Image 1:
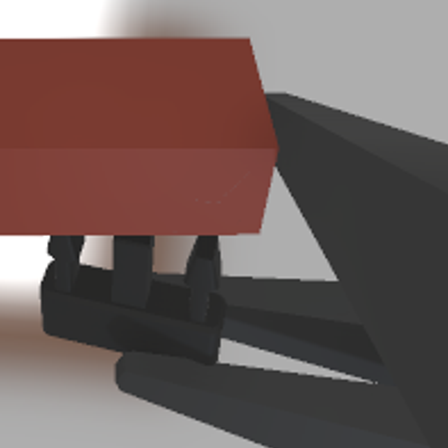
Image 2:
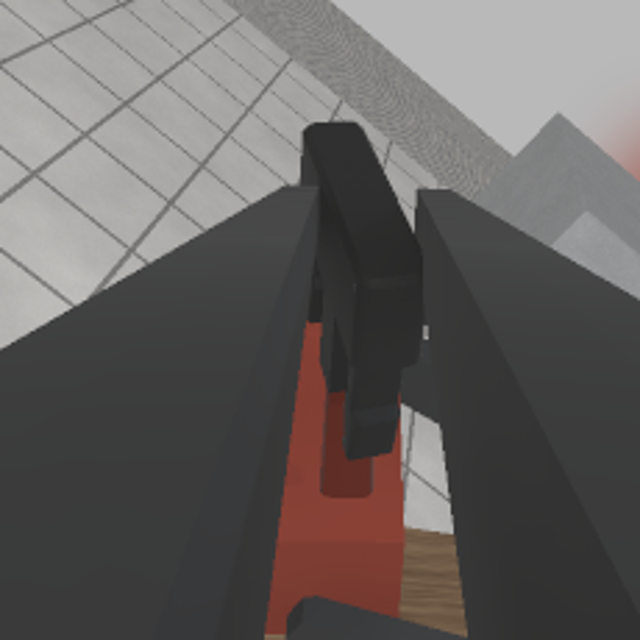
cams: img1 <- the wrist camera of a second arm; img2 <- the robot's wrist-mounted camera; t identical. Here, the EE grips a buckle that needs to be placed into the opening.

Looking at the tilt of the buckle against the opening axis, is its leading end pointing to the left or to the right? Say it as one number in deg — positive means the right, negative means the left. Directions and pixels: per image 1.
-1
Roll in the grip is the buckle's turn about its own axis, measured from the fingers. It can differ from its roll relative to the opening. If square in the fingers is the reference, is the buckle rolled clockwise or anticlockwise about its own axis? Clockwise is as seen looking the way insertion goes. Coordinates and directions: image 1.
anticlockwise
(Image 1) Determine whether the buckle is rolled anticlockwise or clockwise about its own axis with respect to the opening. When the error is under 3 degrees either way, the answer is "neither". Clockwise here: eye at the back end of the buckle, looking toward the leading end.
anticlockwise
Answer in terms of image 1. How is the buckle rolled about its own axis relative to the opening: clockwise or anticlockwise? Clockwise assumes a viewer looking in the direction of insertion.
anticlockwise
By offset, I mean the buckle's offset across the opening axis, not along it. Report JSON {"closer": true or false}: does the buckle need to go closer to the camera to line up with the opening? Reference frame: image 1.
{"closer": true}
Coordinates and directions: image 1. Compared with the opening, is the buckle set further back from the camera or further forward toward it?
Further back
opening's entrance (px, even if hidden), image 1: (113, 196)
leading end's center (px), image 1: (134, 229)
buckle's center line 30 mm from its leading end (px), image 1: (131, 316)
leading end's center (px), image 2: (345, 375)
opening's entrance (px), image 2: (349, 403)
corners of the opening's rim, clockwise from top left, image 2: (329, 326), (373, 327), (373, 497), (318, 497)
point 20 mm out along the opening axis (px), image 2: (352, 316)
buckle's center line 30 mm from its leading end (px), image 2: (357, 231)
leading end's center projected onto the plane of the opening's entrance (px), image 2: (343, 423)
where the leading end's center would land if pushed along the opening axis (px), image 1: (136, 192)
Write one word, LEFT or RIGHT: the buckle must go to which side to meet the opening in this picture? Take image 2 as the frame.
RIGHT
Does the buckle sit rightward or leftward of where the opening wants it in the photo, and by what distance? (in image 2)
Leftward, 1 mm
